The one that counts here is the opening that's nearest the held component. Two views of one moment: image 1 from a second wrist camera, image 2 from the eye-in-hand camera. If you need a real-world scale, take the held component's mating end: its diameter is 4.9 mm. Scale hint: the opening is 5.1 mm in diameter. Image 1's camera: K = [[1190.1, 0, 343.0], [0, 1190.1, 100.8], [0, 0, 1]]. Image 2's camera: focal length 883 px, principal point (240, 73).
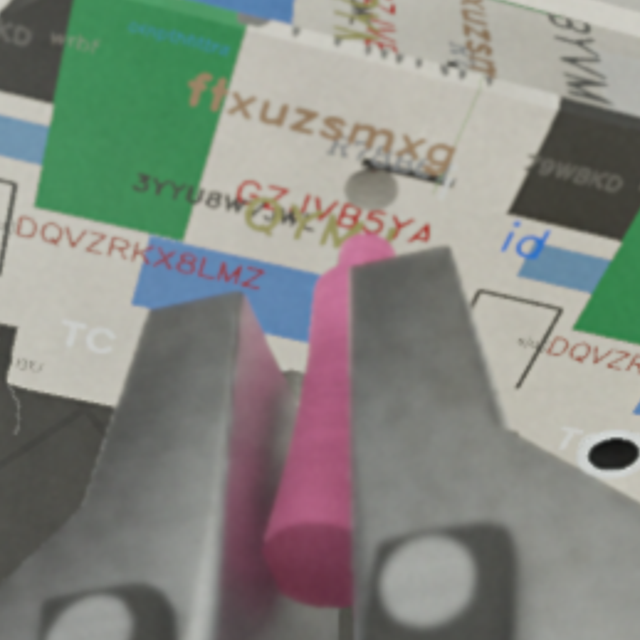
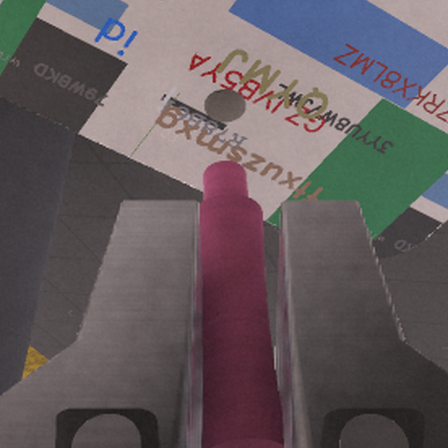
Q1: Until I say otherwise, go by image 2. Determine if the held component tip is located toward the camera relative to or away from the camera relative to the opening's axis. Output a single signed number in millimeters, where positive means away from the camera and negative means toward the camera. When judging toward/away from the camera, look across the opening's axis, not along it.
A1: 1.5
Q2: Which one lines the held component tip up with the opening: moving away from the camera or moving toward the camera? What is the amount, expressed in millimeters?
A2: Toward, 1.5 mm
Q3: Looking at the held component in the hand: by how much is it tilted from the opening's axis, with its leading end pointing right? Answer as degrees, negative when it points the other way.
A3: -4
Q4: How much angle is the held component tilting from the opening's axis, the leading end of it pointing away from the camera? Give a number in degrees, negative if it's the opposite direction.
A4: -7
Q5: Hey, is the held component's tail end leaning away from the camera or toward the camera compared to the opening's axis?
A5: Away
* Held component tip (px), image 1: (367, 255)
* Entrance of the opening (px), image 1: (371, 189)
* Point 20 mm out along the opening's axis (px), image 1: (374, 350)
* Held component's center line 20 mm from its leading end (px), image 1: (342, 425)
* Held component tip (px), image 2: (224, 174)
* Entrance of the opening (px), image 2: (225, 105)
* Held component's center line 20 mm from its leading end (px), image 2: (236, 333)
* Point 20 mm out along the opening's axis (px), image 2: (223, 226)
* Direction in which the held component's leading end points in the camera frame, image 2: [-0.07, -0.69, 0.72]
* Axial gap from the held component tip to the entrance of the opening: 10.5 mm
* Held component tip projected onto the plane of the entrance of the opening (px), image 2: (225, 115)
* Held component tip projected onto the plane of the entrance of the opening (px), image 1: (366, 177)
